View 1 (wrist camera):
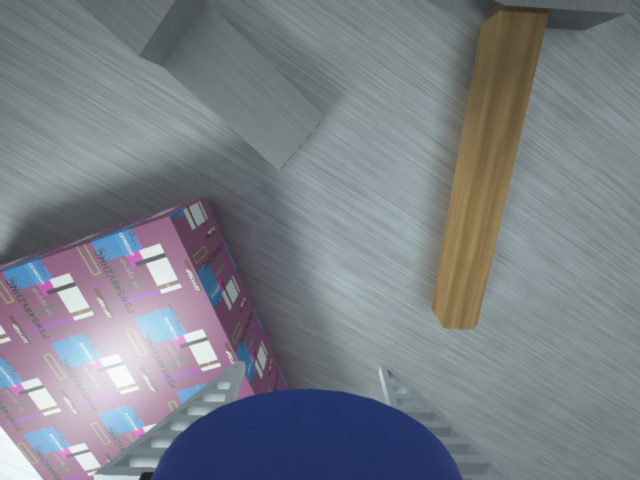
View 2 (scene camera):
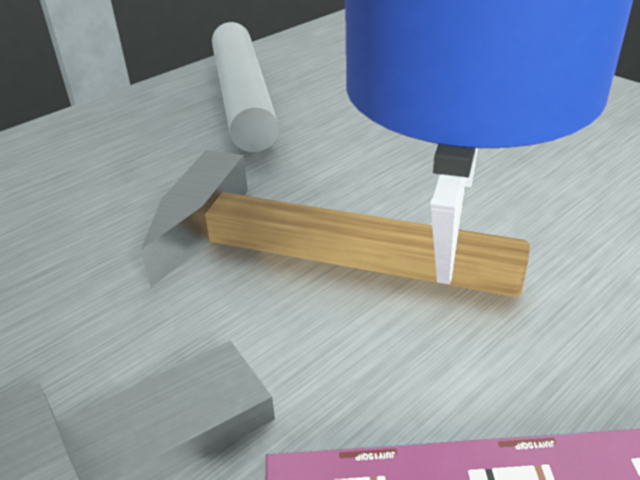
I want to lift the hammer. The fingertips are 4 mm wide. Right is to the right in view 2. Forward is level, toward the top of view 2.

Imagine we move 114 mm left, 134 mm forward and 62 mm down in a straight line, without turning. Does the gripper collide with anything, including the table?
No
